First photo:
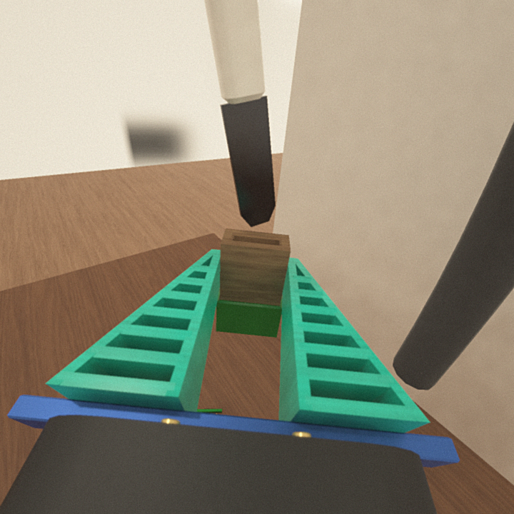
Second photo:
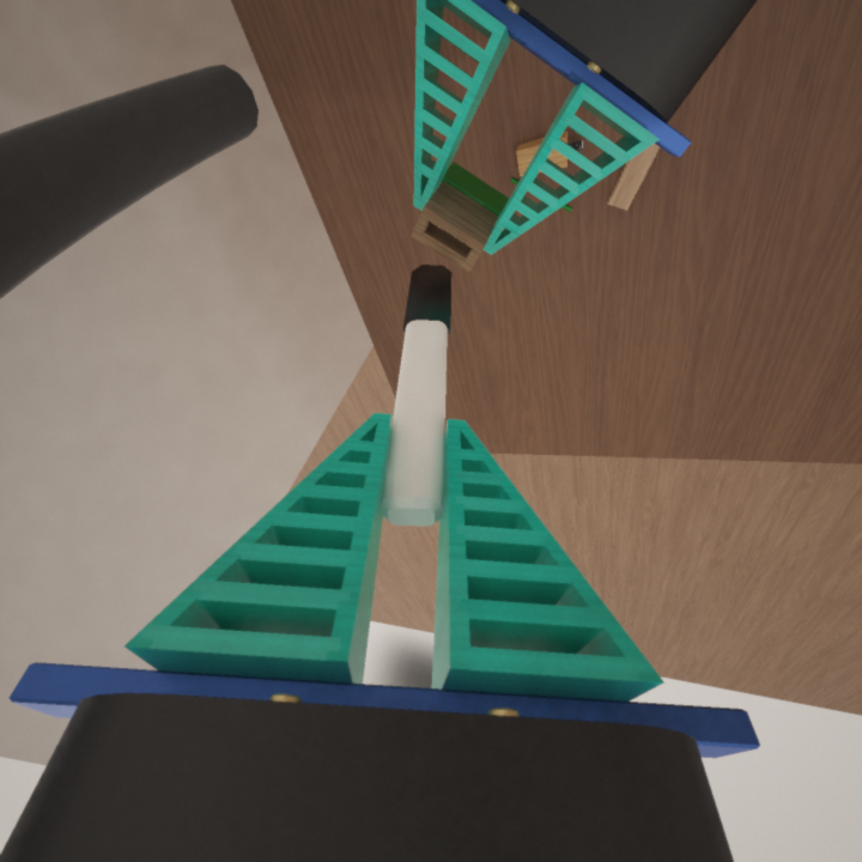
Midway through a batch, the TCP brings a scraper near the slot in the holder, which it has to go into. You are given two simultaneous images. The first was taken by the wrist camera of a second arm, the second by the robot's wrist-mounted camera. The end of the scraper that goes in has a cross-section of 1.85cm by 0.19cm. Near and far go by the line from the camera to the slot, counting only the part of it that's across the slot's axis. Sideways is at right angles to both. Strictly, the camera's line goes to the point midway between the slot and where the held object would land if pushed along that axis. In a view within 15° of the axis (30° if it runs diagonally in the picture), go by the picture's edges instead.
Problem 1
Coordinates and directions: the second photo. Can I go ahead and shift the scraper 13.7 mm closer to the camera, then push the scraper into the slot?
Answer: Not yet. Tilt the scraper's rear end 11.3 deg left and 7.4 deg farther from the camera, pivoting on its tip. Twist it 26.3 deg clockwise, as seen from its rear end. Then make that move, and guide it straight in.
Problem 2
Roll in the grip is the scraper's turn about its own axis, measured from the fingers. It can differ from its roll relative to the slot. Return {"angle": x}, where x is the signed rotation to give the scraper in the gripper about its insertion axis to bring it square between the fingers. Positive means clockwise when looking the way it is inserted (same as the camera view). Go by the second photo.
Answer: {"angle": 5.0}
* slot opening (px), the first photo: [256, 239]
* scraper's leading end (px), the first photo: [259, 223]
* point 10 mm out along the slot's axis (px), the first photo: [258, 220]
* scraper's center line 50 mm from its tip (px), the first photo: [245, 115]
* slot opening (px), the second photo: [447, 241]
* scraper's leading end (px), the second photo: [432, 265]
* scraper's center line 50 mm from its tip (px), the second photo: [427, 324]
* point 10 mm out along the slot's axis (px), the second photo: [441, 250]
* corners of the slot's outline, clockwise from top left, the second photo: [428, 222], [471, 249], [465, 259], [423, 233]
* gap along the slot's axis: 1.4 mm
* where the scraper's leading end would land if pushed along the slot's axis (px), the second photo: [433, 264]
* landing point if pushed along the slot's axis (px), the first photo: [259, 226]
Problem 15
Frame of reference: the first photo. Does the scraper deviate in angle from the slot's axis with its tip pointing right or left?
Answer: right
